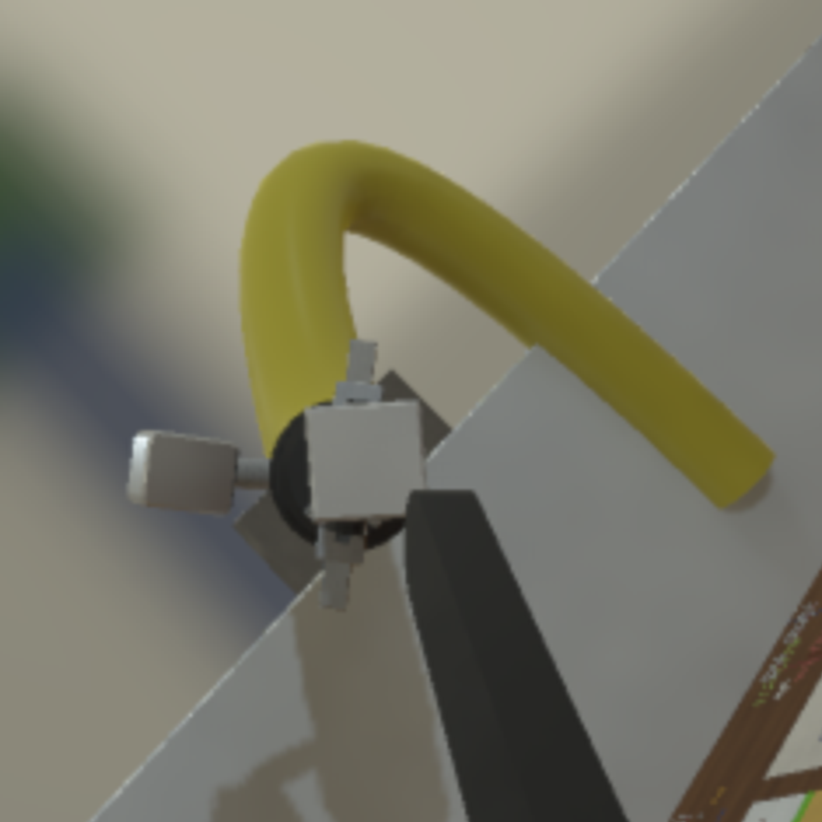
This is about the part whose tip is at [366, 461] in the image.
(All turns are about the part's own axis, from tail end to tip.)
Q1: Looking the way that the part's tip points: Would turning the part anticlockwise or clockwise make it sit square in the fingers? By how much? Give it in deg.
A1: anticlockwise, 11 deg

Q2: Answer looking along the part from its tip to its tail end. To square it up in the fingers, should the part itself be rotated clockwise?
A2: yes
